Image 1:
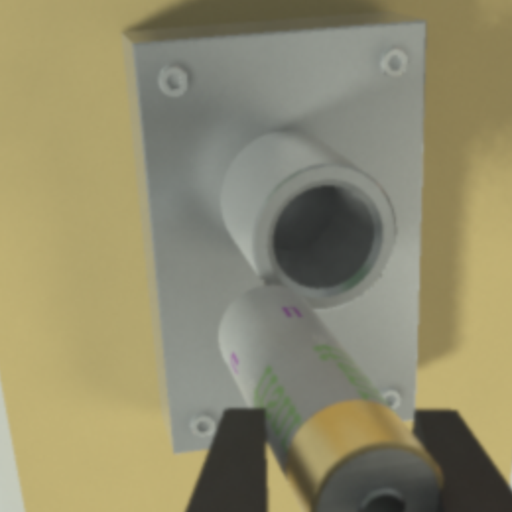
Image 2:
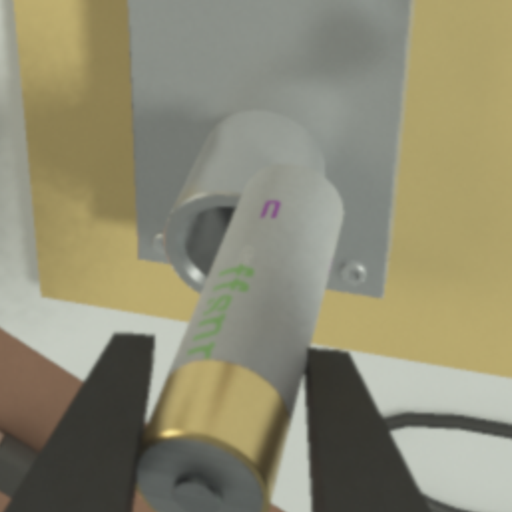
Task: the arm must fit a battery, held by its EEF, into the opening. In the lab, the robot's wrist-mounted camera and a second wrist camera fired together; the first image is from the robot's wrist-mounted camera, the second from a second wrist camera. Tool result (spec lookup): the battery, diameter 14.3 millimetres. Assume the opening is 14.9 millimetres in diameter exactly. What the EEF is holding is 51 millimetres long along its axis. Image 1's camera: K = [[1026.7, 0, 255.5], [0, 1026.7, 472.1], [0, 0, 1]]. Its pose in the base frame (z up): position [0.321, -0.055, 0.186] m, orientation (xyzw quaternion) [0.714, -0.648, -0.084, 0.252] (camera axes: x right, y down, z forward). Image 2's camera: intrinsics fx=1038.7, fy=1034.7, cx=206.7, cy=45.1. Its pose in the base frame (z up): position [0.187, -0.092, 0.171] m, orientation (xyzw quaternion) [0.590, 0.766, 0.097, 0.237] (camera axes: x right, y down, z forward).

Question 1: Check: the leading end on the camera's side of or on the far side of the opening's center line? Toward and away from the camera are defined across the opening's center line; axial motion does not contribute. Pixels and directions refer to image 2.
Camera's side

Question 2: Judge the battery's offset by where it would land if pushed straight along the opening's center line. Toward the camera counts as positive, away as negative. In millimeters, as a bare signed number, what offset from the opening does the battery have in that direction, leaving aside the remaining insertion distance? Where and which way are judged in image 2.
13.7

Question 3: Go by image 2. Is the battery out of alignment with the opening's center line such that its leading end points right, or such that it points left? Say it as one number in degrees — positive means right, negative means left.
1

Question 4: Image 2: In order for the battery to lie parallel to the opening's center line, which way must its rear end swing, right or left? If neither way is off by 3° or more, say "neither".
neither
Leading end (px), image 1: [267, 332]
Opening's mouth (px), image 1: [325, 240]
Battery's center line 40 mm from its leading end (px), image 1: [349, 460]
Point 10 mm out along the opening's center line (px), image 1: [345, 261]
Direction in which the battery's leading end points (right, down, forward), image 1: [-0.22, -0.47, 0.86]
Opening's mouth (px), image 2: [230, 251]
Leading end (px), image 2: [292, 205]
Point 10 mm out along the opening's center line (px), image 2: [214, 294]
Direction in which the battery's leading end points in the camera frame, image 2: [0.26, -0.43, 0.87]
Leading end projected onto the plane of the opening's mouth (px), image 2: [295, 195]
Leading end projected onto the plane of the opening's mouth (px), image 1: [263, 326]
